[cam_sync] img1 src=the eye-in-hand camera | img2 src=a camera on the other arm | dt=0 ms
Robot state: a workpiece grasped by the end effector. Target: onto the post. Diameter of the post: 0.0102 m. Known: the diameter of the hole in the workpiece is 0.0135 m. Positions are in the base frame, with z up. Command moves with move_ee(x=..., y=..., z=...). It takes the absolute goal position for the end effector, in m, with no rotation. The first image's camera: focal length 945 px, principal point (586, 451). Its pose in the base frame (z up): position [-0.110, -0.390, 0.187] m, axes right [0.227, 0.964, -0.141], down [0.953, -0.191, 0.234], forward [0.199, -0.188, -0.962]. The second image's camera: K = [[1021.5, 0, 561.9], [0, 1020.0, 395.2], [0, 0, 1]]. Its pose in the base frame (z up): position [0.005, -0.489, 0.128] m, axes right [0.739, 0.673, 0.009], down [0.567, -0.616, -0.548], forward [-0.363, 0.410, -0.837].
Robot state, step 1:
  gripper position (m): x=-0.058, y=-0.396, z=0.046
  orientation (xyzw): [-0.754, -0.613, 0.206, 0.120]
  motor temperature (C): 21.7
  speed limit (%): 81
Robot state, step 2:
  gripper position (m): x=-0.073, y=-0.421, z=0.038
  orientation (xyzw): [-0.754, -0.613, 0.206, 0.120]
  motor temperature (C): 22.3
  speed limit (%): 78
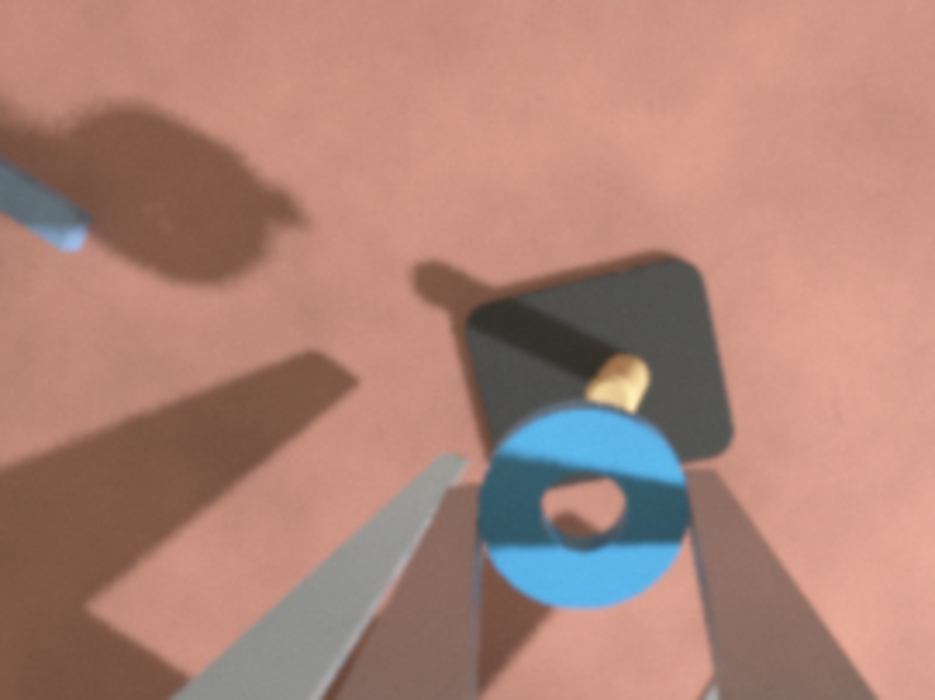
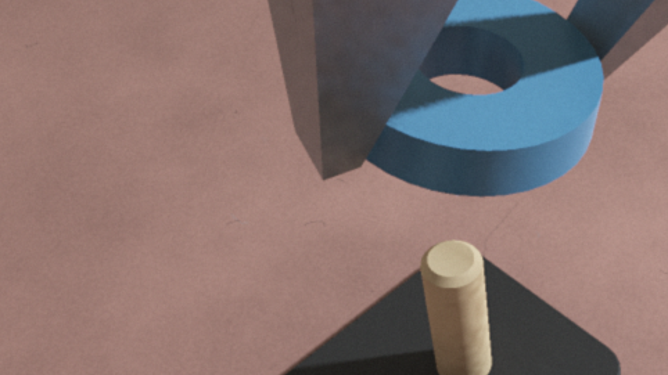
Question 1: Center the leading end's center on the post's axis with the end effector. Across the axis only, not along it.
move_ee(x=-0.082, y=-0.419, z=0.038)

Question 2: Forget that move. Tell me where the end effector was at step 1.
x=-0.058, y=-0.396, z=0.046

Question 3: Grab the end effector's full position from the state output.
x=-0.073, y=-0.421, z=0.038
